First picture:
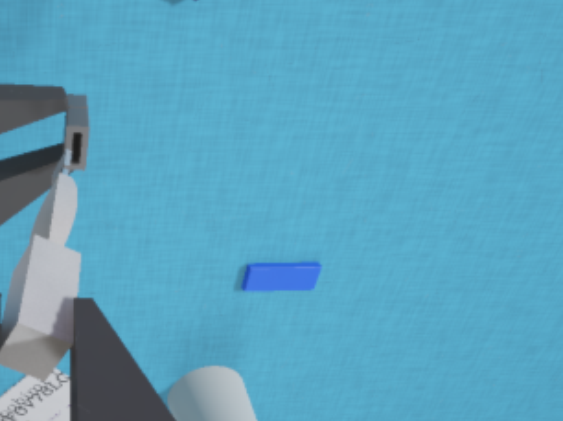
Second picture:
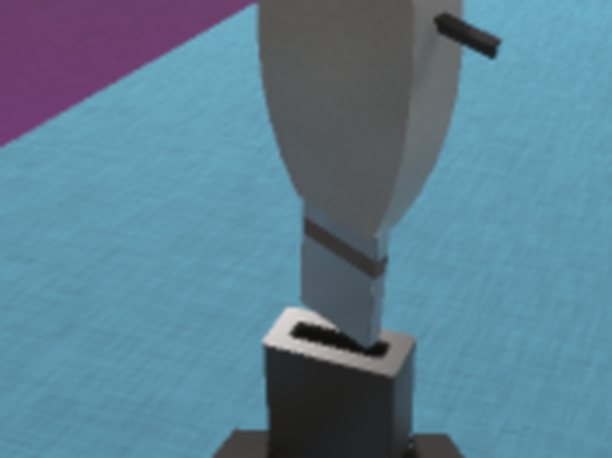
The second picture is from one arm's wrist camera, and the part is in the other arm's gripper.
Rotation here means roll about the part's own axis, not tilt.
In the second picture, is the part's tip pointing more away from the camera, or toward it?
Away

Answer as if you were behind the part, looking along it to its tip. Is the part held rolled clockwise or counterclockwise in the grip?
Clockwise

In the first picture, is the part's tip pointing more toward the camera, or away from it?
Away

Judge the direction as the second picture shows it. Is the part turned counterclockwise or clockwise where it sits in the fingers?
Clockwise
